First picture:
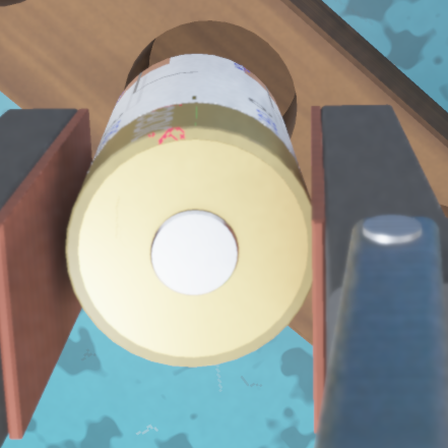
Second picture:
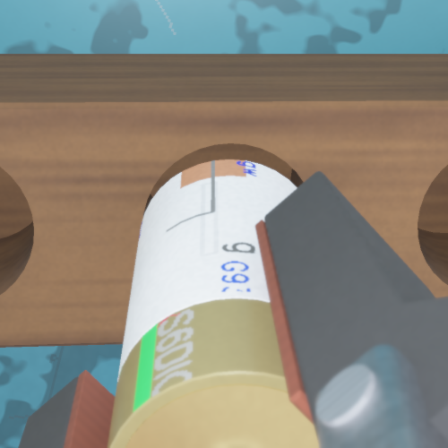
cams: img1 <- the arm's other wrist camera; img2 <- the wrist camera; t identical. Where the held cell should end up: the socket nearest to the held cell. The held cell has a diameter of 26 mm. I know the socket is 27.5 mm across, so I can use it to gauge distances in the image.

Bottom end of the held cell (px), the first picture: (197, 140)
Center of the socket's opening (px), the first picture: (210, 106)
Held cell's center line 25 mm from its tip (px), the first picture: (196, 185)
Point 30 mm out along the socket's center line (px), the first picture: (189, 160)
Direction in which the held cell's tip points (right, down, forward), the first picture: [-0.12, -0.19, 0.97]
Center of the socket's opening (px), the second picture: (229, 225)
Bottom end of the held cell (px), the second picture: (228, 239)
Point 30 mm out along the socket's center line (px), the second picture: (244, 314)
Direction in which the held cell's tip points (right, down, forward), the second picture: [-0.04, -0.35, 0.94]
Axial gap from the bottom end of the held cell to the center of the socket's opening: 11.2 mm
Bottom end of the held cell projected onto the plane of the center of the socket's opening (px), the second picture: (224, 211)
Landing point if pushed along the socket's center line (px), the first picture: (204, 121)
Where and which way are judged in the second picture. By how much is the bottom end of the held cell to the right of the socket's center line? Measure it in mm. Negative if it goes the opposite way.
-0.5
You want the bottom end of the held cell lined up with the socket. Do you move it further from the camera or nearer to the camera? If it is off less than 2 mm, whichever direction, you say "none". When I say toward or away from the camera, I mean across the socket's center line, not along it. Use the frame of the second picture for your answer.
Further
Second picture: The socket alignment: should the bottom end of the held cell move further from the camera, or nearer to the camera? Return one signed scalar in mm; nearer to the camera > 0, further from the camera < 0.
-2.6
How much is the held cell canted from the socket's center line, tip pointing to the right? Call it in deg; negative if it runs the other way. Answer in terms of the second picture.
+4
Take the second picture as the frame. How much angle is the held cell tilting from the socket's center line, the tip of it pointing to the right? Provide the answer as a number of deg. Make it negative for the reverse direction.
+4
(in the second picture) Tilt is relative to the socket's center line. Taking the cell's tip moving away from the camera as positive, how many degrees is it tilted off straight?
-5°
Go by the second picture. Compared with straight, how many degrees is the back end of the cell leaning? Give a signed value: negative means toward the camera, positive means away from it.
+5°
